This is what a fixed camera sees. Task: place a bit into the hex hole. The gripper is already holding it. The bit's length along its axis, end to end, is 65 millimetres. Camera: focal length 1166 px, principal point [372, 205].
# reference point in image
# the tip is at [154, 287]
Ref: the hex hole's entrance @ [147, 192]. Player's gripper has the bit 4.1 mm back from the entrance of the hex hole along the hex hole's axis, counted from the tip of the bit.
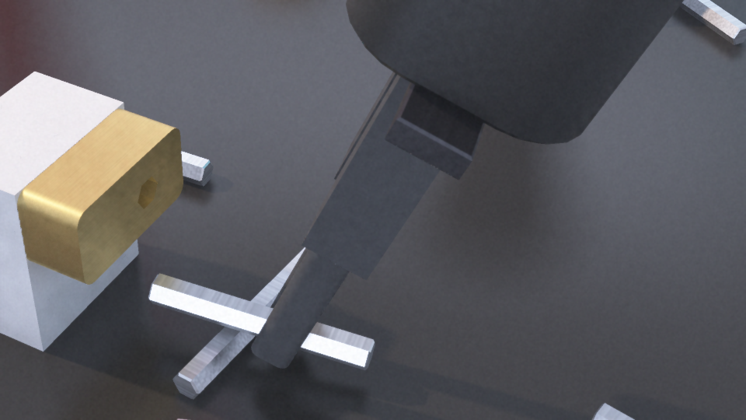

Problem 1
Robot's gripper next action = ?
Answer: Swing the bit's tail end 4 degrees toward the bottom of the picture and 10 degrees toward the viewer, pivoting on its tip. Shift the bit 24 mm toward the top of the picture and 17 mm toward the viewer. Then push it straight in.
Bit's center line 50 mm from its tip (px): [320, 339]
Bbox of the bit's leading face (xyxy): [148, 275, 159, 300]
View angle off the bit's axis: 74 degrees
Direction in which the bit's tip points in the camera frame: [-0.95, -0.28, 0.13]
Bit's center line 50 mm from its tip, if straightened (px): [309, 350]
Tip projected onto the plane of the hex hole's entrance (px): [142, 283]
